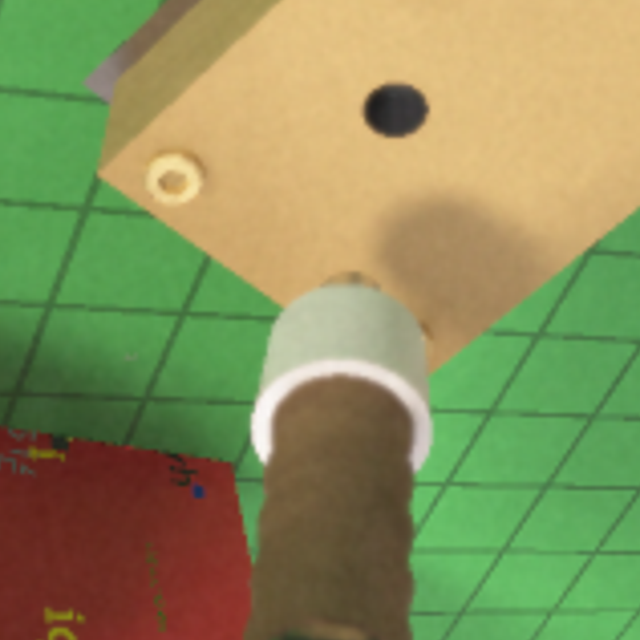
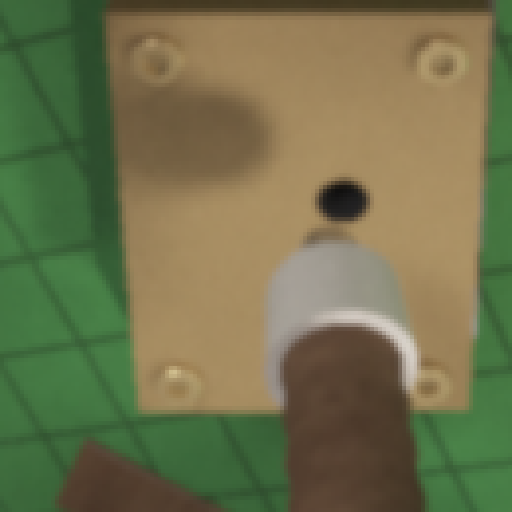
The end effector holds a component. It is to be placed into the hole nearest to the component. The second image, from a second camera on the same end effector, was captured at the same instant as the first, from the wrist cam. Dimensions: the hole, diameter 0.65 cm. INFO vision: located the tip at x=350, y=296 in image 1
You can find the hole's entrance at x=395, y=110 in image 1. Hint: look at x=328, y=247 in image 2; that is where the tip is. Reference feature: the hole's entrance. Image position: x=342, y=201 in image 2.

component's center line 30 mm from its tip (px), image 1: x=335, y=535
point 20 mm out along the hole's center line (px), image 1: x=402, y=236
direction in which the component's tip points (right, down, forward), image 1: [0.02, -0.43, 0.90]
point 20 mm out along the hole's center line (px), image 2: x=343, y=312
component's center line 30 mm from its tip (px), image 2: x=352, y=462
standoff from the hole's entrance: 19.4 mm
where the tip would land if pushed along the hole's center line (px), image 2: x=329, y=143
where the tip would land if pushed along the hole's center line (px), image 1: x=349, y=171
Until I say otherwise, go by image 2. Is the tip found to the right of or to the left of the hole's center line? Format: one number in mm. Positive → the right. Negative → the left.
-1.6
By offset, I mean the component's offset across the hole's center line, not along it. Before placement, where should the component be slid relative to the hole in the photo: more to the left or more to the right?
It should be slid more to the right.
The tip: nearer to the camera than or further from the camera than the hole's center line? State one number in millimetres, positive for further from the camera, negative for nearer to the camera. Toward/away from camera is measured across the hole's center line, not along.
-8.4
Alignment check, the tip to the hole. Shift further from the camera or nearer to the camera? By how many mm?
further, 8.4 mm
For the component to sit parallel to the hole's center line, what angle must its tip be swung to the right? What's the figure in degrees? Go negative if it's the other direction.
4
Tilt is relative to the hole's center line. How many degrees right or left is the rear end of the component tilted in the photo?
4° right.
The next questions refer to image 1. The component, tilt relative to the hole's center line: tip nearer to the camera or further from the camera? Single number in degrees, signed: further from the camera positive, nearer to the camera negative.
4
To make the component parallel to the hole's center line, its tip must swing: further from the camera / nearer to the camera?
nearer
